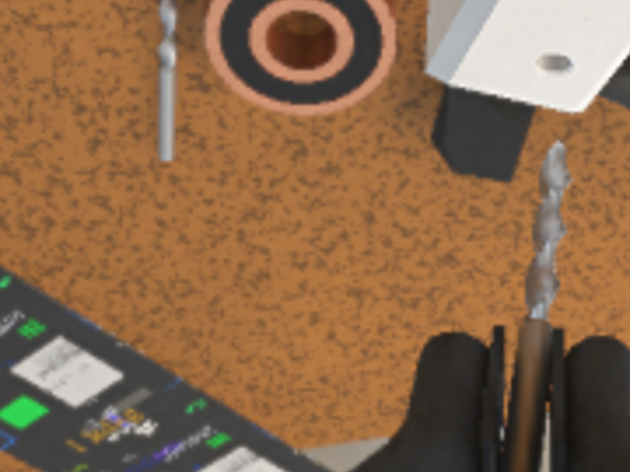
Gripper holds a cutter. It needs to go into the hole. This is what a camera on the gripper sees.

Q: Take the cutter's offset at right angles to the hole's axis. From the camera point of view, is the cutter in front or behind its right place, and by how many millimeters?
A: Behind, 2.2 mm
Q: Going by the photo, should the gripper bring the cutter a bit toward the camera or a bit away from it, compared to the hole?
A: A bit toward the camera, 2.2 mm.
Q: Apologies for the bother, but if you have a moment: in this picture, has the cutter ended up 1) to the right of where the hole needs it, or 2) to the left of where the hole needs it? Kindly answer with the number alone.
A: 1
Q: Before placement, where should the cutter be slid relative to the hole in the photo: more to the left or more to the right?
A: It should be slid more to the left.
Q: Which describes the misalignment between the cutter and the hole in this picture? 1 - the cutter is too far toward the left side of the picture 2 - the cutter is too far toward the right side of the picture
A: 2
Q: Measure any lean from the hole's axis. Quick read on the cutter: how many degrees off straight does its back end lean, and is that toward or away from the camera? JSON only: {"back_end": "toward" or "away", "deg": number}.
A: {"back_end": "toward", "deg": 26.6}
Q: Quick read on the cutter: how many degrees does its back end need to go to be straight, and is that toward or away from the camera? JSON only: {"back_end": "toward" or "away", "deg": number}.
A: {"back_end": "away", "deg": 26.6}
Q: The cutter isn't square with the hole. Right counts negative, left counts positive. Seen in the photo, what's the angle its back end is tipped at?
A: 3.3°
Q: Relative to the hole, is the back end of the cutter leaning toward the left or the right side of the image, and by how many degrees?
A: Toward the left side, 3.3 degrees
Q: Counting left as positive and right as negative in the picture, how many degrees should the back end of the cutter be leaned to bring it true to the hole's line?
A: -3.3°
